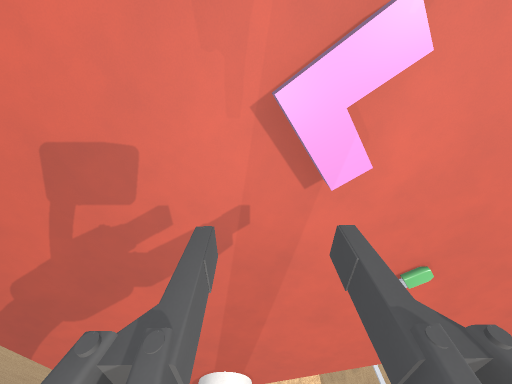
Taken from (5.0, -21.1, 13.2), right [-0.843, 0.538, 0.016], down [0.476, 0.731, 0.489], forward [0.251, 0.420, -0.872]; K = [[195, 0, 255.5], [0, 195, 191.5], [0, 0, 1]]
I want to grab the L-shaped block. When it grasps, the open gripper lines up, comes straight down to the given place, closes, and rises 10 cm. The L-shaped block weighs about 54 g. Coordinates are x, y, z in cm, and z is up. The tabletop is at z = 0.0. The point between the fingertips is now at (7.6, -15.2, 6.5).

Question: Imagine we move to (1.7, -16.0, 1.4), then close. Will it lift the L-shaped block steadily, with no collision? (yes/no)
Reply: no

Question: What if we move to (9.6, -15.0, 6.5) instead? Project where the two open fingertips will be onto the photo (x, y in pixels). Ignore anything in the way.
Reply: (186, 261) and (296, 260)

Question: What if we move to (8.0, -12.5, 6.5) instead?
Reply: (242, 276) and (344, 275)

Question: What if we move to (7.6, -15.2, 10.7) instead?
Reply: (191, 353) and (388, 349)
